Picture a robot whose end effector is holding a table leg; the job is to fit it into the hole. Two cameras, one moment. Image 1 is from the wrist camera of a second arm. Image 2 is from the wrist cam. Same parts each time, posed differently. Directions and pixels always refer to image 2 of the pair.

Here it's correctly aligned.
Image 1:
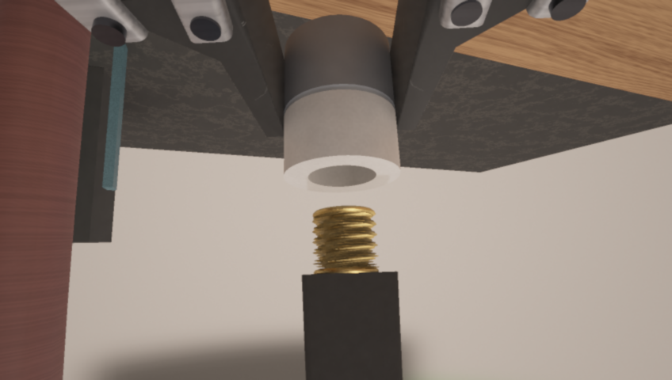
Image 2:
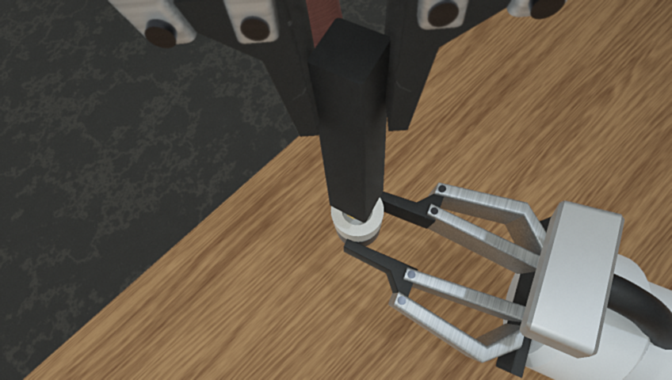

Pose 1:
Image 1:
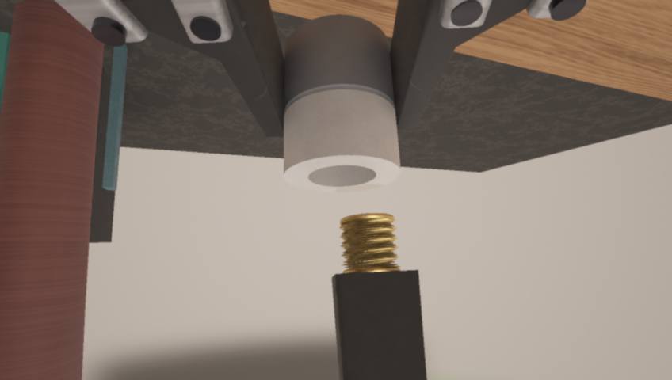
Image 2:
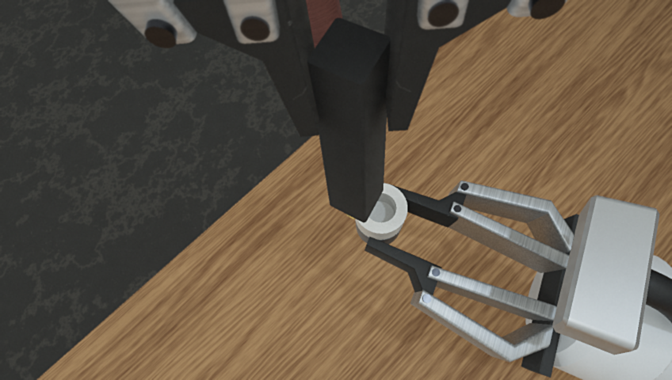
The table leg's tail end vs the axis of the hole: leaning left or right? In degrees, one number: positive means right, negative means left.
0
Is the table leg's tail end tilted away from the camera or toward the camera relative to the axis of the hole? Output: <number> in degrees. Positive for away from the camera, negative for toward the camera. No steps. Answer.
-1
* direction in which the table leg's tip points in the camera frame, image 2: [0.07, 0.33, 0.94]

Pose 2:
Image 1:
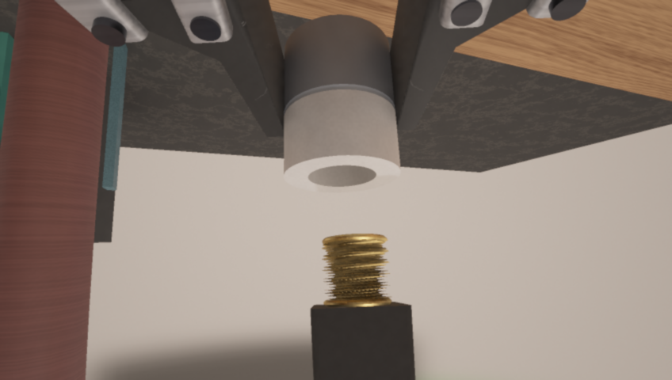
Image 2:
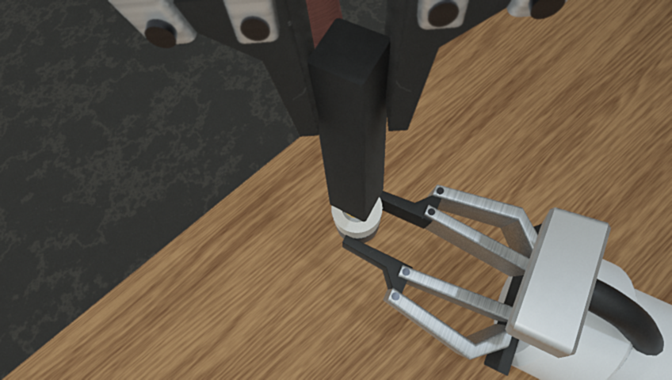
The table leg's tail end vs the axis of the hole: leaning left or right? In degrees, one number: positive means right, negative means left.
0
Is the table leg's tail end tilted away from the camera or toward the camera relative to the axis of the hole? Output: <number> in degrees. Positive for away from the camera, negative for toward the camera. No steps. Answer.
0
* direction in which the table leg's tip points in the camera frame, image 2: [0.07, 0.33, 0.94]

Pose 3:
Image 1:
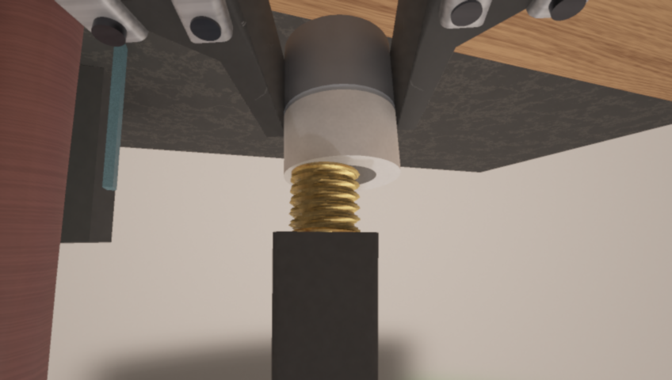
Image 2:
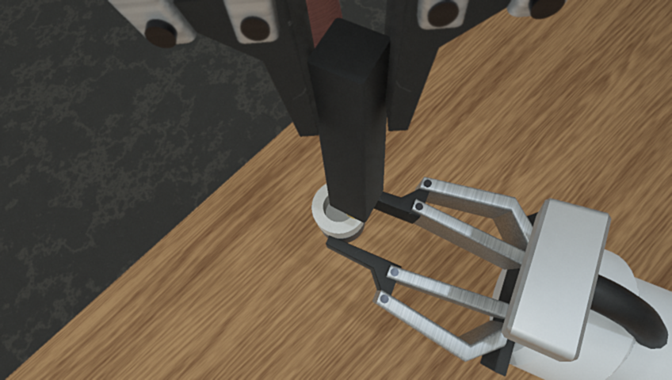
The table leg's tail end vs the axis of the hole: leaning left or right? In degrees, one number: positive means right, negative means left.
0
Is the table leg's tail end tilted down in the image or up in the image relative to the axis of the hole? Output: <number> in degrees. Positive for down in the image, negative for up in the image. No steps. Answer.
-2
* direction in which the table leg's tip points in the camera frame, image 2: [0.07, 0.33, 0.94]

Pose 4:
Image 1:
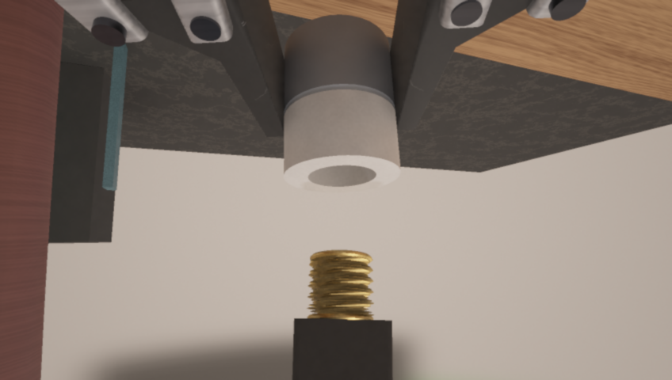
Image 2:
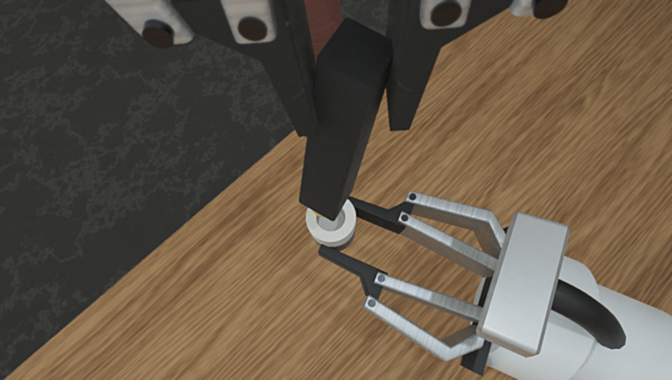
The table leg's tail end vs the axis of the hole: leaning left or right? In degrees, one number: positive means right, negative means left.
8
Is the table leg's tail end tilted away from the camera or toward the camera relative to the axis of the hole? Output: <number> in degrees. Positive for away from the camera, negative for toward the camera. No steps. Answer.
-2
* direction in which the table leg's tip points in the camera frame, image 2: [-0.10, 0.32, 0.94]
